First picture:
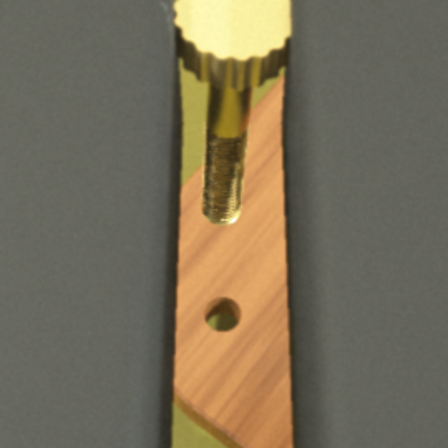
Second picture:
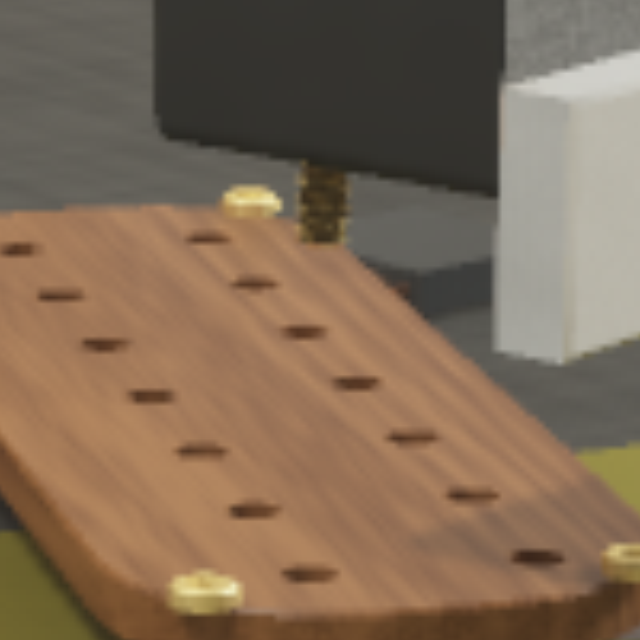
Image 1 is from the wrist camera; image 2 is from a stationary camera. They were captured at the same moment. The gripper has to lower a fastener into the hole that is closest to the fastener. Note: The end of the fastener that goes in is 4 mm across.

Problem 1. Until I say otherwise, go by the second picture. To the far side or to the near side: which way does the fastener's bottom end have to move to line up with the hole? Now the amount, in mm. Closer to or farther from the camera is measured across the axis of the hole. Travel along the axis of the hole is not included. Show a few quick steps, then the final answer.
The second picture: tip at (322, 241), hole at (310, 574)
The first picture: tip at (220, 209), hole at (222, 314)
Let g be the gap along the axis, d the offset away from the second picture's camera, and s the offset to the right in the second picture
s ≈ 0.7 mm
In the second picture it looks 25.0 mm out along the axis: 0.96 g + 0.28 d = 25.0
In the first picture it looks 0.0 mm across the axis (right is positive): 0.79 d + 0.61 s = 0.0
Solving: g = 26.2 mm, d = -0.5 mm
Answer: Far side, 0.5 mm
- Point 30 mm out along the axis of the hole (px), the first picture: (220, 180)
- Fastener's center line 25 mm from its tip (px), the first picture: (233, 50)
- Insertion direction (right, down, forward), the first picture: [0.00, 0.63, 0.78]
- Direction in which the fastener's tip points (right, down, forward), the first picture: [-0.05, 0.63, 0.77]
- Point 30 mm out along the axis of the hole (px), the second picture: (312, 190)
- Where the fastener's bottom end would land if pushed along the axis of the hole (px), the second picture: (319, 576)
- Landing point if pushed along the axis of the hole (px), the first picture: (222, 321)
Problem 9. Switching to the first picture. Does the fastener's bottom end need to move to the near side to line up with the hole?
No
